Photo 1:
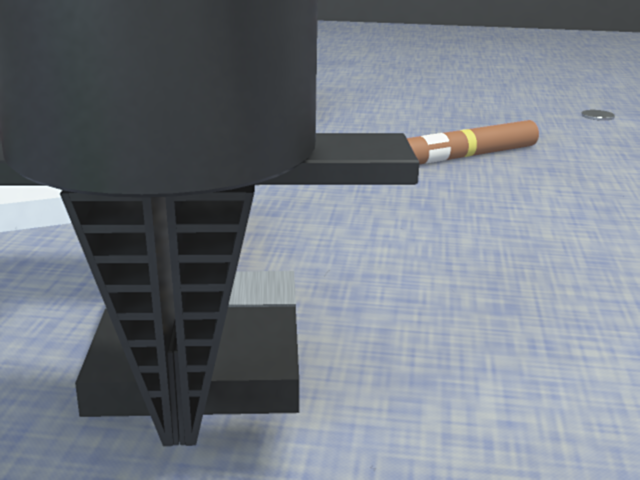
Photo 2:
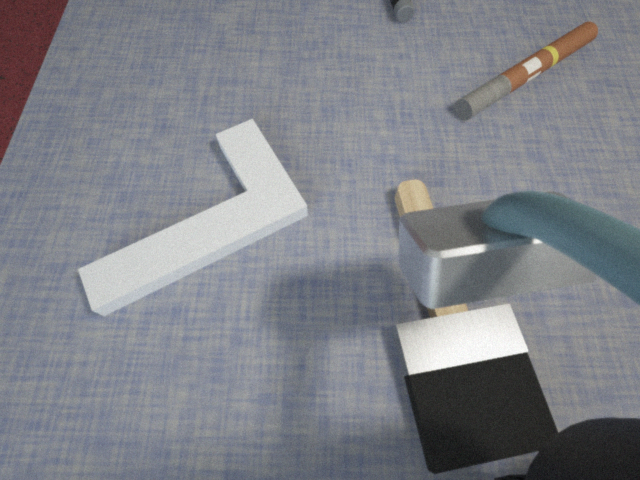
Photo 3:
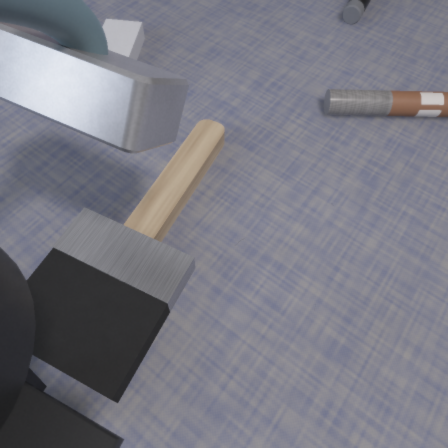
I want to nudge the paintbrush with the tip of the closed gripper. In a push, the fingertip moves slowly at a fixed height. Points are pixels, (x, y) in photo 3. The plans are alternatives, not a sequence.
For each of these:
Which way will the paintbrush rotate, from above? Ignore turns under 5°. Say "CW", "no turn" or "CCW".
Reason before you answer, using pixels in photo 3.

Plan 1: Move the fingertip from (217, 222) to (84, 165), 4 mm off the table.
Center of mass: (128, 253)
Looking along the push, its line passes 38 mm right of the center of mass.
Pushing on the right turns it counterclockwise.
Answer: CCW

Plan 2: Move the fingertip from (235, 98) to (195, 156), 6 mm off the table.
Center of mass: (128, 253)
The line of the push goes through the center of mass.
That leaves almost no lever to turn it.
Answer: no turn

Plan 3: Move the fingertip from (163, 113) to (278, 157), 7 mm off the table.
Center of mass: (128, 253)
Looking along the push, its line passes 94 mm left of the center of mass.
Pushing on the left turns it clockwise.
Answer: CW
